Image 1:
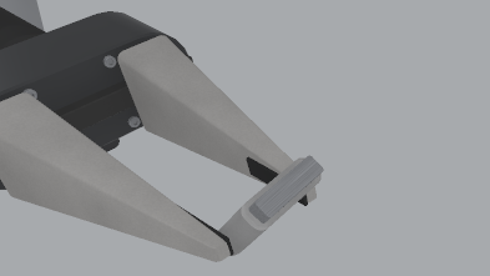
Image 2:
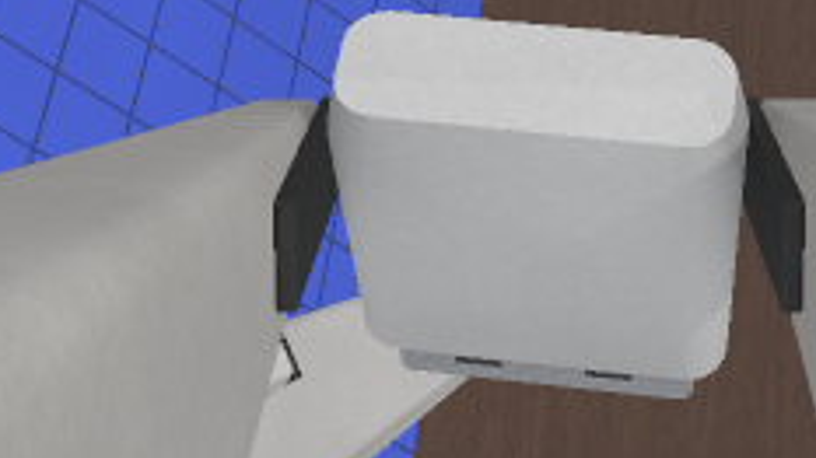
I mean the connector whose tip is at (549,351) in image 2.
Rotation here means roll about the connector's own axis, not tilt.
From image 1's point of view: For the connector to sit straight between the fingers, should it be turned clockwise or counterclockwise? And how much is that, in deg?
Clockwise, 7.7°

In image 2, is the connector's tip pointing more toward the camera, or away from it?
Away
